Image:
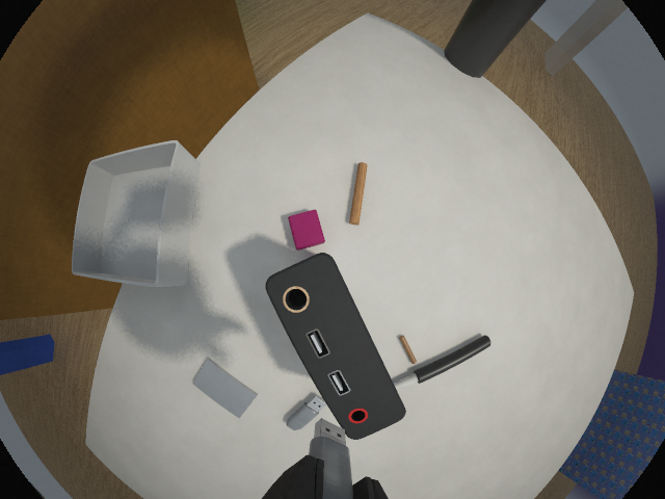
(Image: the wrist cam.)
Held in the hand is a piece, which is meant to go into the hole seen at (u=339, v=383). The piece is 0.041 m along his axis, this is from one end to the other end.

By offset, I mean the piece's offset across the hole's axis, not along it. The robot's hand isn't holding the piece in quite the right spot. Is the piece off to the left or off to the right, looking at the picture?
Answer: It's off to the left.
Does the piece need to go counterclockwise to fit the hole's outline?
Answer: No
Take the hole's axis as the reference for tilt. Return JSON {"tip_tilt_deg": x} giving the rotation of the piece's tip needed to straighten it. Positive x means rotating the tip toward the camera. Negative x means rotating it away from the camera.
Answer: {"tip_tilt_deg": -5}
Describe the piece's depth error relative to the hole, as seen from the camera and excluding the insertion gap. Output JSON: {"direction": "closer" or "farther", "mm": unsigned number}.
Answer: {"direction": "farther", "mm": 9.6}
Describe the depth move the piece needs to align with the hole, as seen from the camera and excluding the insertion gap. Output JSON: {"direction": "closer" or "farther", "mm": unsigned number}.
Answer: {"direction": "closer", "mm": 9.6}
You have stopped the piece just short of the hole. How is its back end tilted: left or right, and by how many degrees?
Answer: Left, 4°
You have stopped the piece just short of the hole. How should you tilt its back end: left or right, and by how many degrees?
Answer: Right, 4°
